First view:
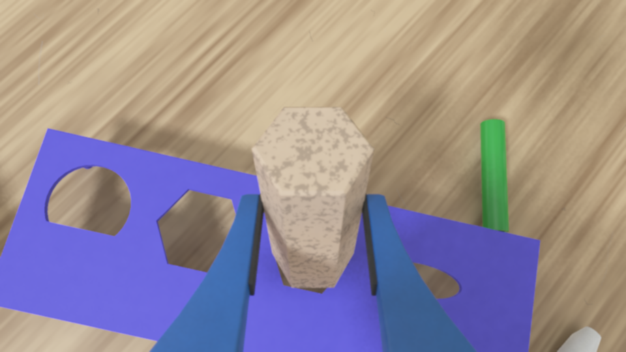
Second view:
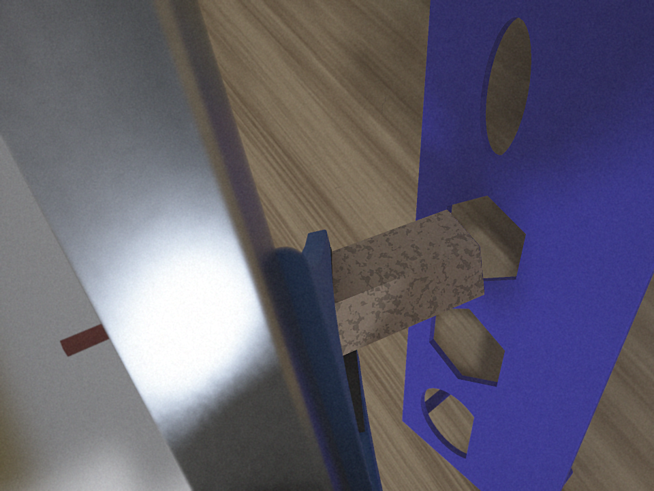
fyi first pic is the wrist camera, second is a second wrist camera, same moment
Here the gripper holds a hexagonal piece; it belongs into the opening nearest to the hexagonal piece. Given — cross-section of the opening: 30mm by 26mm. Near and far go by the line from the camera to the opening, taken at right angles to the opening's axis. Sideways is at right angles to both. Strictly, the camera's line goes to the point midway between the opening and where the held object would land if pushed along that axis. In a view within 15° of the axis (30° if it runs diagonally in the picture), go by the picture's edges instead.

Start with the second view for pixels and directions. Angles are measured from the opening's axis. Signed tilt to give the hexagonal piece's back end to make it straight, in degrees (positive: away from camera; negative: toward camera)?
-17°
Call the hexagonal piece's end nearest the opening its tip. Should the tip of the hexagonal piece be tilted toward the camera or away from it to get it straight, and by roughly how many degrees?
Away from the camera, 17°
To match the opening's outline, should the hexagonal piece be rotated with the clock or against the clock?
with
